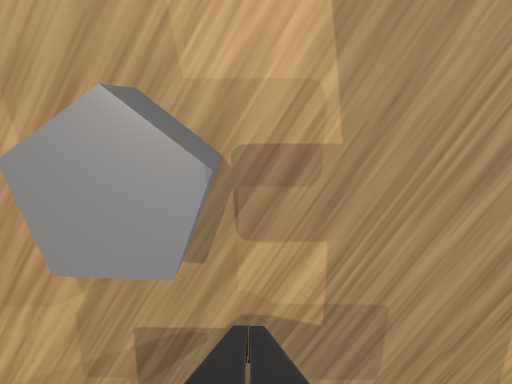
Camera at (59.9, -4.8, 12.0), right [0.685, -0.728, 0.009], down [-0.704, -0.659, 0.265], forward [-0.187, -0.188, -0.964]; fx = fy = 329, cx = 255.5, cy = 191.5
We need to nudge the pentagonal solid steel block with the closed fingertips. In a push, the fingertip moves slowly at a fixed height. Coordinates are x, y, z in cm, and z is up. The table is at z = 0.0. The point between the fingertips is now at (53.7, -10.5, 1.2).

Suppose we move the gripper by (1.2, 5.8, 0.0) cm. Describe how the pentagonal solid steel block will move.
It slides along with almost no turn.

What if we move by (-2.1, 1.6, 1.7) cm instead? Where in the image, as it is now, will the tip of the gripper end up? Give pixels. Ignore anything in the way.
(169, 373)
